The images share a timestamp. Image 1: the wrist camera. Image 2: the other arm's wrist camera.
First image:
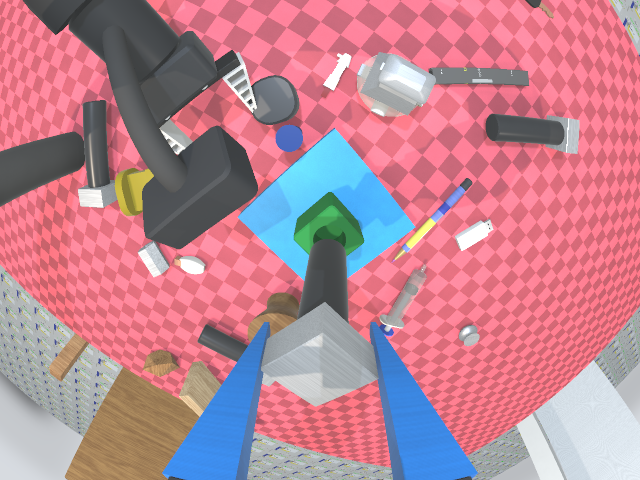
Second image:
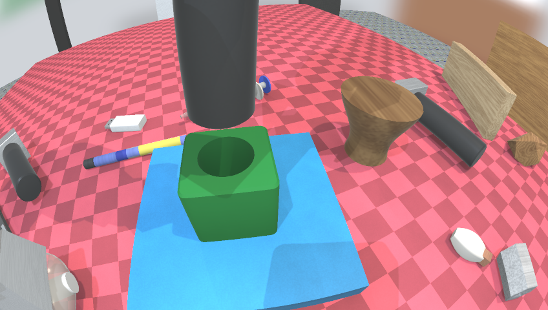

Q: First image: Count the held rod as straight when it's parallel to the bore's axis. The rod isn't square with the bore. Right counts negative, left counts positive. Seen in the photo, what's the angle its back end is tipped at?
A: 3°

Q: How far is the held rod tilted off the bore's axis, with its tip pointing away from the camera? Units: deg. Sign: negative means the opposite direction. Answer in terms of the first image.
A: 0

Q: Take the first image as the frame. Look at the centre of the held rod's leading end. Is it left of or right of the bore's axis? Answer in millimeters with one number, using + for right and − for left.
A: -2.0
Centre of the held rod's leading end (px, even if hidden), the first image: [327, 254]
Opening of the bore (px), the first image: [329, 240]
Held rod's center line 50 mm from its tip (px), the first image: [324, 294]
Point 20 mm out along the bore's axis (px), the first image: [330, 251]
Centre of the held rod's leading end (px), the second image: [221, 110]
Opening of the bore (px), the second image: [225, 155]
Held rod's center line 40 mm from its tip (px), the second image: [216, 8]
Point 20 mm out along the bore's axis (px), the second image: [220, 120]
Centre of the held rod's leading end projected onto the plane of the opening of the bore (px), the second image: [228, 157]
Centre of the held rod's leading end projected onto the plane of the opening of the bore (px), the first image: [327, 239]
